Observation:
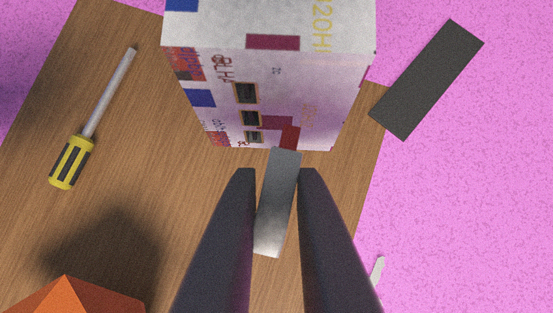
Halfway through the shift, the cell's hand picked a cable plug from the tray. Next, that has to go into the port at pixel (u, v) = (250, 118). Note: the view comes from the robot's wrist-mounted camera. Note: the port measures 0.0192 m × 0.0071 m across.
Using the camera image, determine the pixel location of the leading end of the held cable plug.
[291, 130]
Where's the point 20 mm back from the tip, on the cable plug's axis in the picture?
[280, 181]
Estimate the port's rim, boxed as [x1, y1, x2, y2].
[240, 110, 259, 125]
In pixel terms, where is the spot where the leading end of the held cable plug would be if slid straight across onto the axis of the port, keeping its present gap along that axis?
[249, 142]
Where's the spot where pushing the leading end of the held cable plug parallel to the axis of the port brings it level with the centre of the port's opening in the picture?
[292, 104]
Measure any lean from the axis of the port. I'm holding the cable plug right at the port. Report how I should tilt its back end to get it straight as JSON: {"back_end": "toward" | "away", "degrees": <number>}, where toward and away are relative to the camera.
{"back_end": "toward", "degrees": 6}
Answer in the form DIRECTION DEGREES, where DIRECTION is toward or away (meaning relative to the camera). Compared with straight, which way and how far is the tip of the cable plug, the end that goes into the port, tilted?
toward 6
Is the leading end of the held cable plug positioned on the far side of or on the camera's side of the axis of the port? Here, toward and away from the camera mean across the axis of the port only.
Camera's side
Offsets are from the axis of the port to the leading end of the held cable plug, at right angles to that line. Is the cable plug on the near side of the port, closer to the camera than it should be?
Yes
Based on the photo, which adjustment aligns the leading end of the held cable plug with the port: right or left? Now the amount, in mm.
17.0 mm left
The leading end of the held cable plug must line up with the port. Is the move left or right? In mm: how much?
17.0 mm left
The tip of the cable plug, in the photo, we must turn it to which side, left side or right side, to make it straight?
left
